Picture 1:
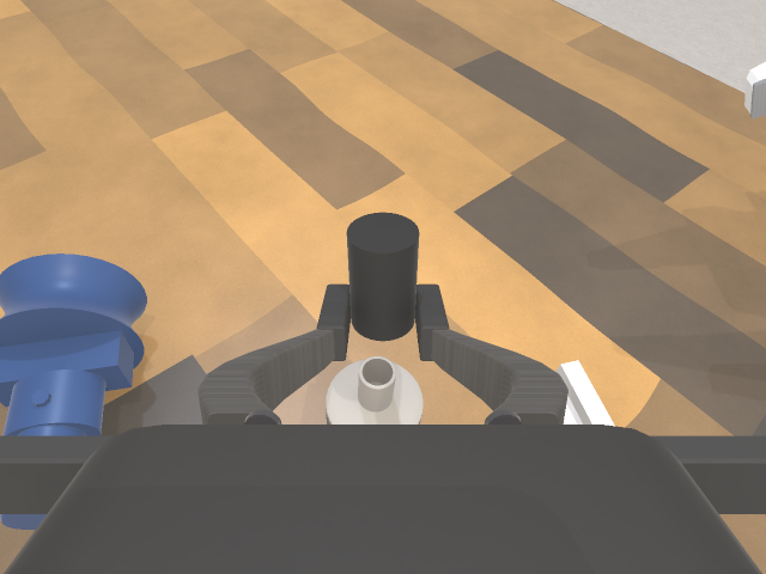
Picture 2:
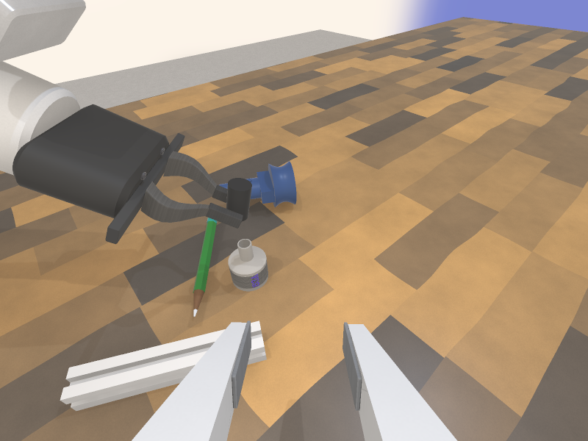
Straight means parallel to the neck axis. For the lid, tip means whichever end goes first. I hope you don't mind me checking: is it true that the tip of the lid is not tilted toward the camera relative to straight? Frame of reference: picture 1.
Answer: No

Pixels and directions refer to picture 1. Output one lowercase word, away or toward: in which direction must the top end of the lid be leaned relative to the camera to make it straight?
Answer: toward

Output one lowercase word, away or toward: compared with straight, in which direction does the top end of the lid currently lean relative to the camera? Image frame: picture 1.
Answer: away

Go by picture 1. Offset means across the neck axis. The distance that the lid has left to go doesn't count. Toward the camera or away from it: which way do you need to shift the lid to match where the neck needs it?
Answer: Away

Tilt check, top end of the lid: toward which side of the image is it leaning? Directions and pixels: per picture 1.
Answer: Left

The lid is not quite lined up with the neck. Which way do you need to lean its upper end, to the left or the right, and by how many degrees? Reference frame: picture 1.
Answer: To the right, 4°

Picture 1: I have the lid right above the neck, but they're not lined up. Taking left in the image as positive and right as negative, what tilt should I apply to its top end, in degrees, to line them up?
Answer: -4°
